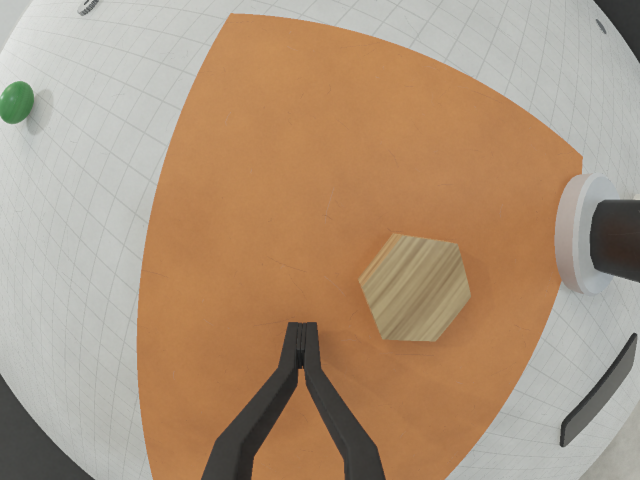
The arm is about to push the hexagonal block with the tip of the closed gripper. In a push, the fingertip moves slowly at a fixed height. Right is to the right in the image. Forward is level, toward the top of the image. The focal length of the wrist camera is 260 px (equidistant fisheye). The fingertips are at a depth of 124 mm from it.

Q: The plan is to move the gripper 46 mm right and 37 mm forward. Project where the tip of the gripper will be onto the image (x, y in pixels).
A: (397, 260)

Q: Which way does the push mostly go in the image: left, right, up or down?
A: right

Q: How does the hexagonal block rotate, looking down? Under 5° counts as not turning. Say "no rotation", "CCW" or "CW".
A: CW
